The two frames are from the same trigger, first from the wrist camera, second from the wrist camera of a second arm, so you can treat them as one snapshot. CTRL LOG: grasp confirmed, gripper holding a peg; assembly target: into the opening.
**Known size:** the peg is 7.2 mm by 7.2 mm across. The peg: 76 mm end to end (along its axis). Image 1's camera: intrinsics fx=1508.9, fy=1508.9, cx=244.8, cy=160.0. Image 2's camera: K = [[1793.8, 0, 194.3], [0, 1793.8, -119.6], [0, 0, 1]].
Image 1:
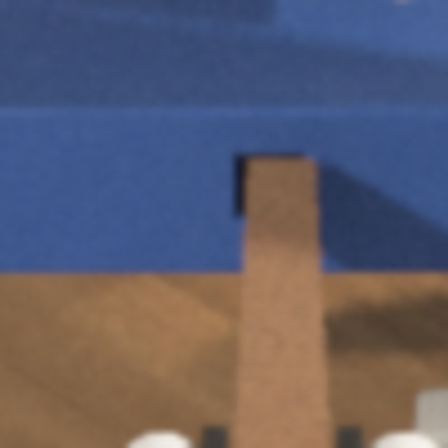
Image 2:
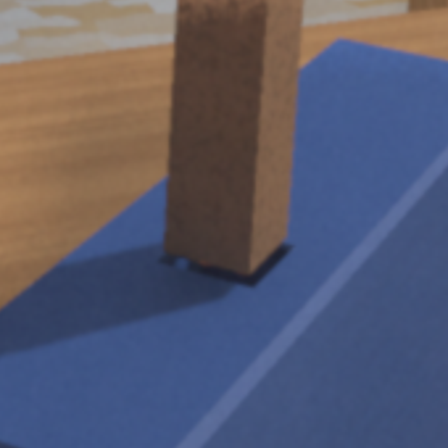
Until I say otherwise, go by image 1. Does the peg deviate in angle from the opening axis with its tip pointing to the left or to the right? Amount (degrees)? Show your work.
Tip at (281, 187)
30 mm back along its center line: (282, 321)
If it were straight, that would be at (282, 321)
The difference has a component of 0.0 px to the left
At about 10.8 px/mm, that's 0.0 / 10.8 = 0.0 mm
Its rear end leans asin(0.0 / 30) = 0° that way
Final answer: 0 degrees
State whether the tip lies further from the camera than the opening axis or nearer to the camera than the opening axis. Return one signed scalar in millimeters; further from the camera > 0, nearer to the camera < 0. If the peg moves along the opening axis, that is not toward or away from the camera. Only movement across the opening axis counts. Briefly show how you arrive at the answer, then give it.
Image 1: tip at (281, 187), opening at (270, 186)
Image 2: tip at (225, 248), opening at (226, 253)
Let g be the gap along the axis, d the offset away from image 1's camera, and s the offset to the right in image 1
s ≈ 1.2 mm
In image 1 it looks 0.1 mm out along the axis: 0.41 g + 0.91 d - 0.01 s = 0.1
In image 2 it looks 0.4 mm out along the axis: 0.89 g + 0.18 d - 0.41 s = 0.4
Solving: g = 1.1 mm, d = -0.4 mm
Final answer: -0.4
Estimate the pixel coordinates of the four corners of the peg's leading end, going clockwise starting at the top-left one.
(252, 161), (310, 160), (310, 213), (253, 213)
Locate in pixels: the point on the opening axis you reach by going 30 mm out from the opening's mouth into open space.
(268, 319)
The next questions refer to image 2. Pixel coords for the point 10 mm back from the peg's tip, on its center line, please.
(232, 129)
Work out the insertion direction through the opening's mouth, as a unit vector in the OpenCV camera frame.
[-0.05, 0.96, 0.26]
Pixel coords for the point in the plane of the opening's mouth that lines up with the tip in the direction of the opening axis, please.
(224, 261)
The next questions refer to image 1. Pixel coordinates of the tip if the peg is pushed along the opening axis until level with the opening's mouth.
(281, 183)
